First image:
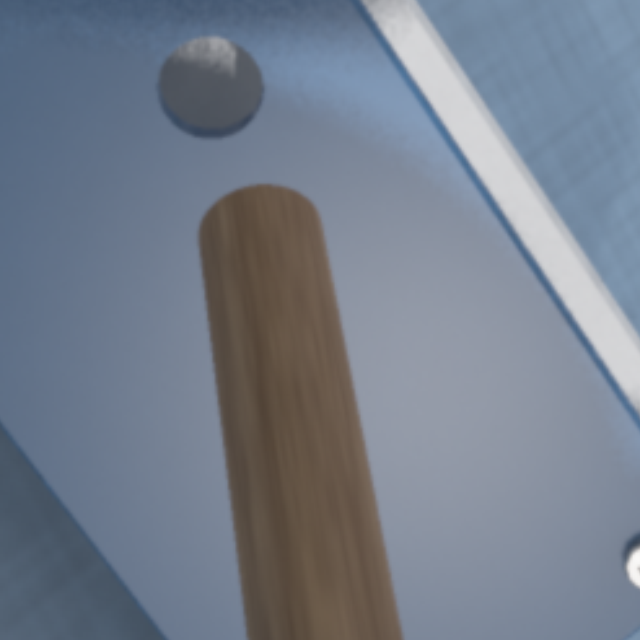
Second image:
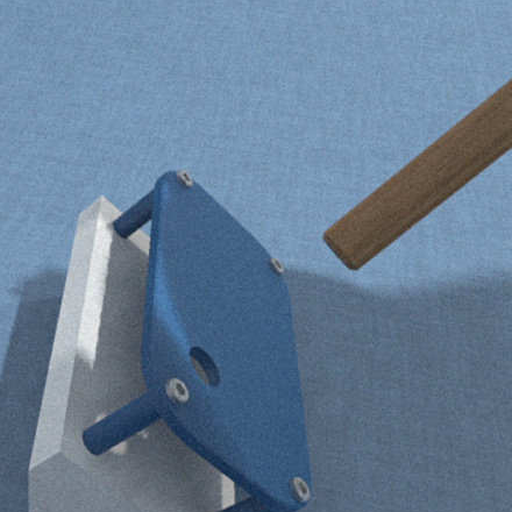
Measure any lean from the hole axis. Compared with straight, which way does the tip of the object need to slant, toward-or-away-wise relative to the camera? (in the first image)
Away from the camera
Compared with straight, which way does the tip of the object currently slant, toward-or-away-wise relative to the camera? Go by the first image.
Toward the camera
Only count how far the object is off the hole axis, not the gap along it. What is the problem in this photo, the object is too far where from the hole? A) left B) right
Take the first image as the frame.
B
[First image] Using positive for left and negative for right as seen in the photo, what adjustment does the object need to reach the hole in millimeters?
+4.1 mm
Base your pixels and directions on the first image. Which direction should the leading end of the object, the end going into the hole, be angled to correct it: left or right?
right
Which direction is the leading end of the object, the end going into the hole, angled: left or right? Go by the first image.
left
